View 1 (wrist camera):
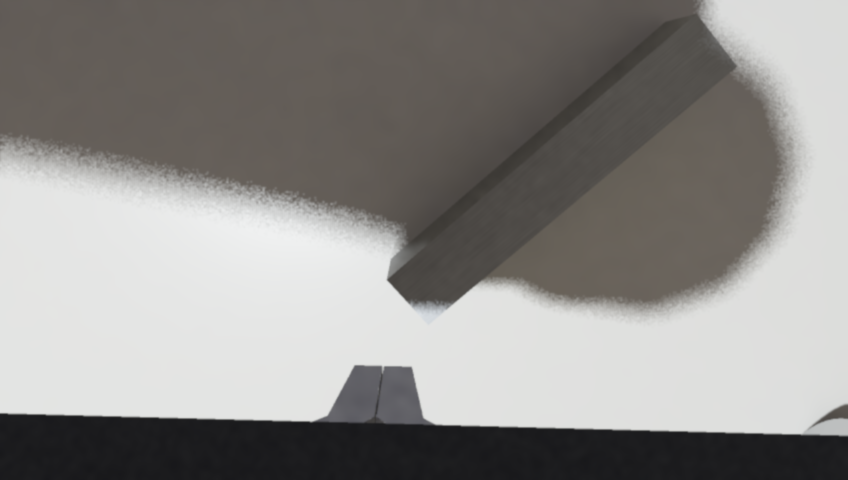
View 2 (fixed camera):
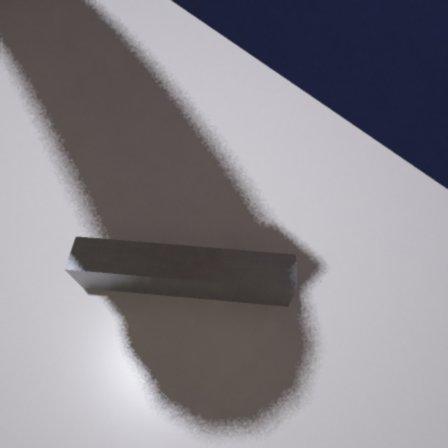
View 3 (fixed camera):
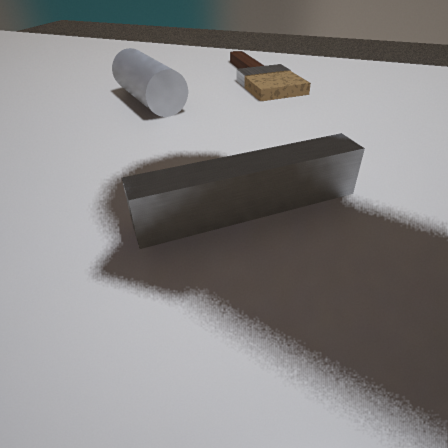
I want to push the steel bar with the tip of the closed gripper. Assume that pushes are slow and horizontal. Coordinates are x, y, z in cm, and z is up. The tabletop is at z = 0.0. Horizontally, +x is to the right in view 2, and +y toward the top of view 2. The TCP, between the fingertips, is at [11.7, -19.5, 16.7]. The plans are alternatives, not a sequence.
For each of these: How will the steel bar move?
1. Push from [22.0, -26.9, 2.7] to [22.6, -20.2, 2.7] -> It slides, and turns counterclockwise by about 25° (seen from above).
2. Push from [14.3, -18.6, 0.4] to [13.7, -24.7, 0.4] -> It slides, and turns counterclockwise by about 45° (seen from above).
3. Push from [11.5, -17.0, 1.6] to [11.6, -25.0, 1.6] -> It slides, and turns counterclockwise by about 40° (seen from above).
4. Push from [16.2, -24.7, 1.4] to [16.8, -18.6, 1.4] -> It slides, and turns clockwise by about 40° (seen from above).
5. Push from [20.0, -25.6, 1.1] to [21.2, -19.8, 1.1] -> It slides, and turns counterclockwise by about 35° (seen from above).
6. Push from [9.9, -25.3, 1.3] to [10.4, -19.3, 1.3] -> It slides, and turns clockwise by about 25° (seen from above).
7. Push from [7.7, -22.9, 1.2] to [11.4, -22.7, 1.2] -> It slides along with almost no turn.
